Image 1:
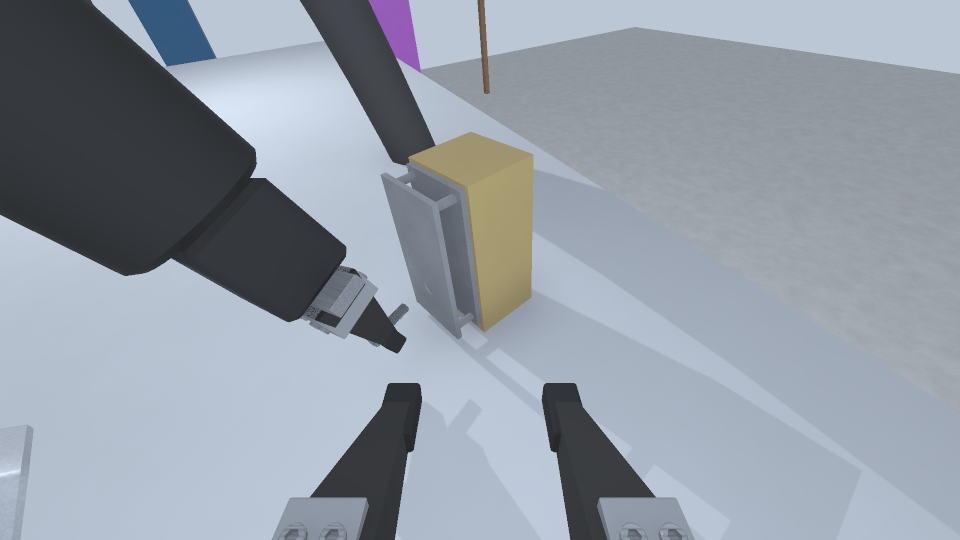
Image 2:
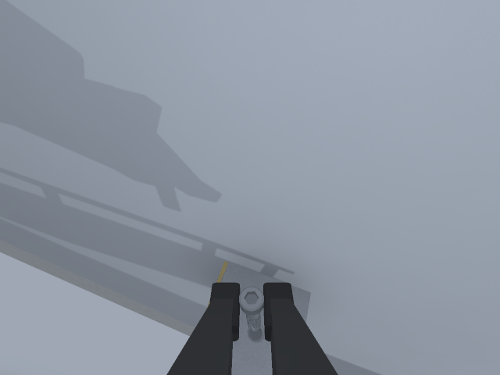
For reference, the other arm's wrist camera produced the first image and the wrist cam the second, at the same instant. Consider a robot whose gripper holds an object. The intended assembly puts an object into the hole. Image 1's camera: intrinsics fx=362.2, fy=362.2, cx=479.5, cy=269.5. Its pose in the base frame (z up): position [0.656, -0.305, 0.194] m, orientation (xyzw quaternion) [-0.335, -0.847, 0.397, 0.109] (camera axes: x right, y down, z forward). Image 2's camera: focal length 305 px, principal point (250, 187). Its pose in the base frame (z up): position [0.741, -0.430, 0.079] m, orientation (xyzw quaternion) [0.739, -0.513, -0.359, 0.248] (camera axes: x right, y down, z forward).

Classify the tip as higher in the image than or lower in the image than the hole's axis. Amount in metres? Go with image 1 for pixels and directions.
0.0022 m lower
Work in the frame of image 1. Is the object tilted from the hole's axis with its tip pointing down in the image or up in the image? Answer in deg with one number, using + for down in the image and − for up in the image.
-13
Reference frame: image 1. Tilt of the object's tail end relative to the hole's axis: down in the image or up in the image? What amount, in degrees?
13 degrees down
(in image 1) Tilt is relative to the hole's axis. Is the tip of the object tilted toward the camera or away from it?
away
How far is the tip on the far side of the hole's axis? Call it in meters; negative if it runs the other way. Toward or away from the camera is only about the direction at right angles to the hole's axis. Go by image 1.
-0.0052
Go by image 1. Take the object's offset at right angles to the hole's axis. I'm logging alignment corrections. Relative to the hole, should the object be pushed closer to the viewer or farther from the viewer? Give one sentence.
It should be pushed farther from the viewer.
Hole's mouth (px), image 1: (428, 288)
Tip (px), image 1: (405, 306)
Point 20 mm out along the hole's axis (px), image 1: (401, 305)
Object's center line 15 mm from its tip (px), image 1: (388, 324)
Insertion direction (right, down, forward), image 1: [0.75, -0.48, 0.45]
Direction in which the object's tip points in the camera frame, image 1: [0.53, -0.61, 0.58]
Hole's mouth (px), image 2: (256, 332)
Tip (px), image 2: (254, 324)
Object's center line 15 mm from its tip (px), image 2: (252, 311)
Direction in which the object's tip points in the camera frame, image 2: [0.05, 0.68, 0.74]
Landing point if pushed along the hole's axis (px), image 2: (245, 333)
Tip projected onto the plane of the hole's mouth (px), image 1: (432, 289)
